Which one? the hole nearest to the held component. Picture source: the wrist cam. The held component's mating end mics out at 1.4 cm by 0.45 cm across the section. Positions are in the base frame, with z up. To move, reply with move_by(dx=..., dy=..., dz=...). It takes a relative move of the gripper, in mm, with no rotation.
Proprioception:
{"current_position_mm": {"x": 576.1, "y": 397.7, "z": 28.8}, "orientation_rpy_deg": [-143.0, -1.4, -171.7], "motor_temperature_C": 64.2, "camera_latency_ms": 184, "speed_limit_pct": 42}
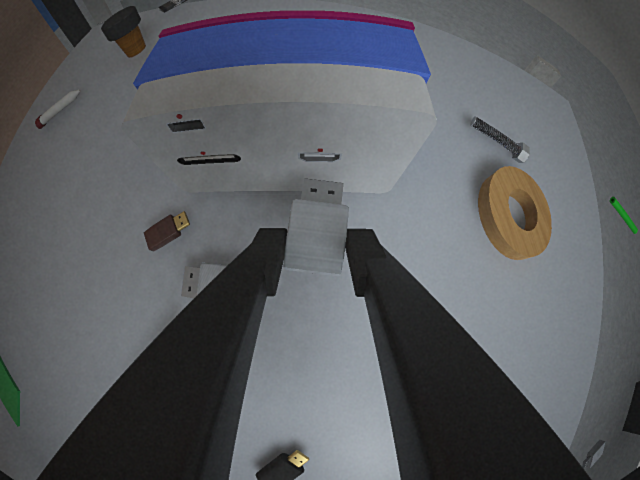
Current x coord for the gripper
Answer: 576.1 mm
